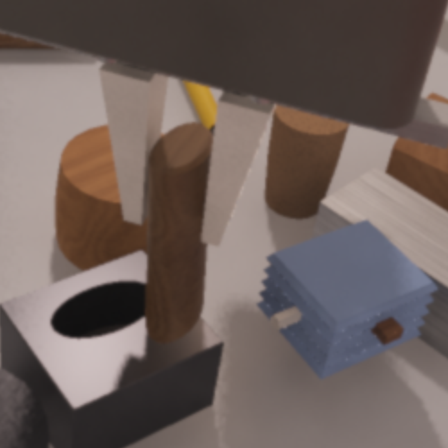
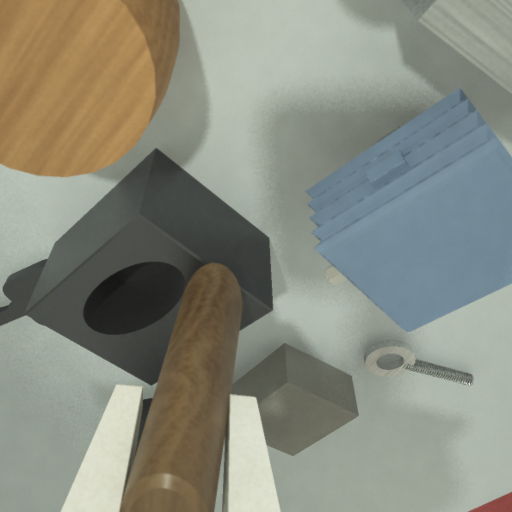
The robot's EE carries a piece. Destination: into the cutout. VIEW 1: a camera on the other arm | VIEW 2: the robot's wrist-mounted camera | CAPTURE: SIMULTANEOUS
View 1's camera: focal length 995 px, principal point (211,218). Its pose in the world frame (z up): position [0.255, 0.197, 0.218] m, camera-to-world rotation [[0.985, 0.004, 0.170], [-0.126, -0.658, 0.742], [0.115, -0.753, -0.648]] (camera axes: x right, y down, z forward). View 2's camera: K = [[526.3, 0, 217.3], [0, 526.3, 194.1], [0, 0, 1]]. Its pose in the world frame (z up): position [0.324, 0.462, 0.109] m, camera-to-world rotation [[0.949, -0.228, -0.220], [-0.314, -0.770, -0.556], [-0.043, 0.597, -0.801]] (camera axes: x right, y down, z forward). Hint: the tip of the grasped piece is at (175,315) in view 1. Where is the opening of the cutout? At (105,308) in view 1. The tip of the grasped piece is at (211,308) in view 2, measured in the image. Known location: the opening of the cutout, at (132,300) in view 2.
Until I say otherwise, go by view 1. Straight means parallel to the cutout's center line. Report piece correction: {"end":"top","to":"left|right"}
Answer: {"end":"top","to":"right"}

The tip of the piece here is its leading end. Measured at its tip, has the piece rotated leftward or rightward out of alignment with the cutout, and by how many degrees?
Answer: Rightward, 4°

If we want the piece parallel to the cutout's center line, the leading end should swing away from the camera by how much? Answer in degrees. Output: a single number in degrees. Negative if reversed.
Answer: 9

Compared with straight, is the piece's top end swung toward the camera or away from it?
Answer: The top end is swung away from the camera.

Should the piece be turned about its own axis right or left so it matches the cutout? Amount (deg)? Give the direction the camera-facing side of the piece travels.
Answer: left, 39°

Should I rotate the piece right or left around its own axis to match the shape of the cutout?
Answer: left

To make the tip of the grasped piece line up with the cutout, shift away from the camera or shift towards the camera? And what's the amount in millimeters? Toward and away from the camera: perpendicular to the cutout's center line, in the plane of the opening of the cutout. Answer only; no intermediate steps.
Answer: away, 2 mm

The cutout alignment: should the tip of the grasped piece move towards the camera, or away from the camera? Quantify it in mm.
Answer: away, 2 mm
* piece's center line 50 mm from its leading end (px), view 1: (182,146)
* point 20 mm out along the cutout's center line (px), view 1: (108,253)
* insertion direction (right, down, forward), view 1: [-0.11, 0.75, 0.65]
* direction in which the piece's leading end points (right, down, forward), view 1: [-0.05, 0.85, 0.52]
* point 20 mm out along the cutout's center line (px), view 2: (115,375)
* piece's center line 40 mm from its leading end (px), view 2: (176,472)
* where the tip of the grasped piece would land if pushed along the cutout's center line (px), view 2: (212,300)
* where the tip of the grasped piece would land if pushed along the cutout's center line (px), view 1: (174,321)
